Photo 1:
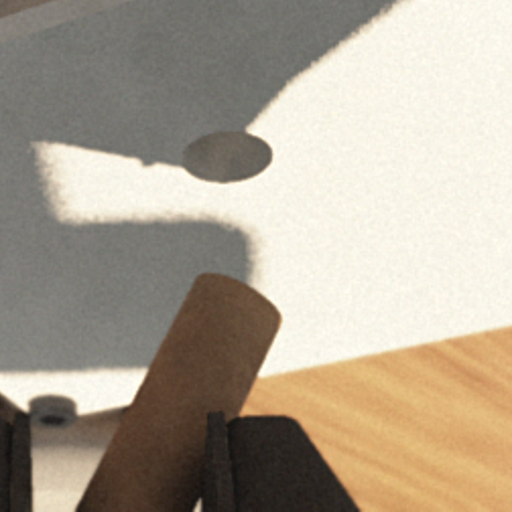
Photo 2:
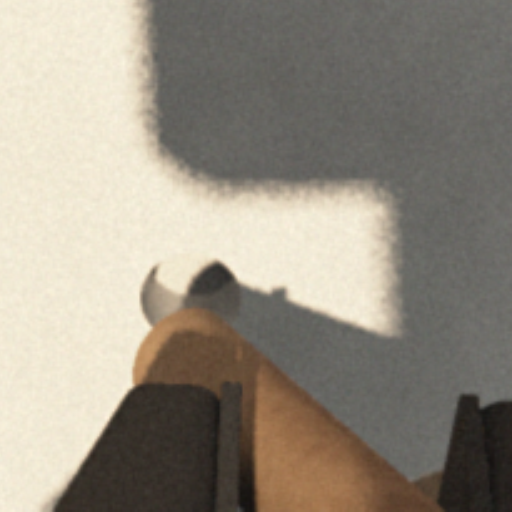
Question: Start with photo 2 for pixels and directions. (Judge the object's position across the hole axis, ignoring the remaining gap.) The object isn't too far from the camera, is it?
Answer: No, it isn't.
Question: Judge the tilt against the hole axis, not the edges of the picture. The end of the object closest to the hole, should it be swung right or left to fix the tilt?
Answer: It should be swung right.
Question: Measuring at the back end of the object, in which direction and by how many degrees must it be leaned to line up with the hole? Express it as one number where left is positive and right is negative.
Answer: +29°
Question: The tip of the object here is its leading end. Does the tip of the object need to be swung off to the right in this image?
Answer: Yes.
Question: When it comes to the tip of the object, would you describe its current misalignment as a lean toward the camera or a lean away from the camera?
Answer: Away
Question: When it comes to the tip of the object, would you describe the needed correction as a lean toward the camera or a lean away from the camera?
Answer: Toward
